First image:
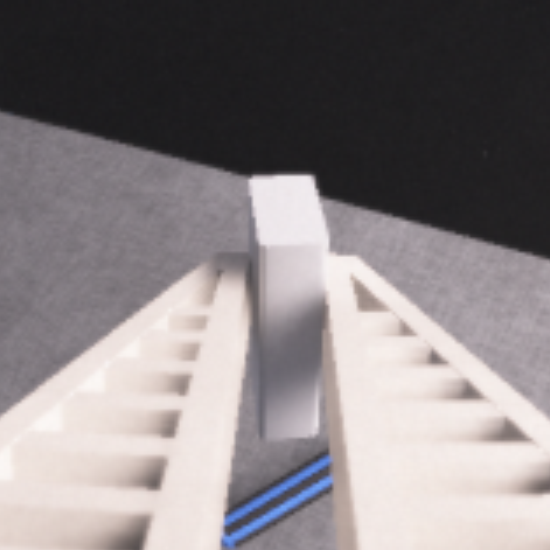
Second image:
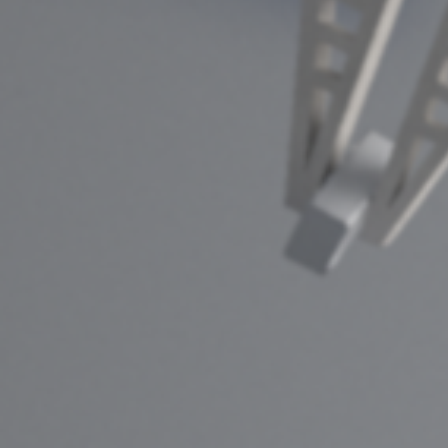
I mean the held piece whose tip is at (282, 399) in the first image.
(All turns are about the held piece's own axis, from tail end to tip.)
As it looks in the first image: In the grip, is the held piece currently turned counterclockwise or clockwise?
counterclockwise
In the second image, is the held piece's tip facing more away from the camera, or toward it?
toward
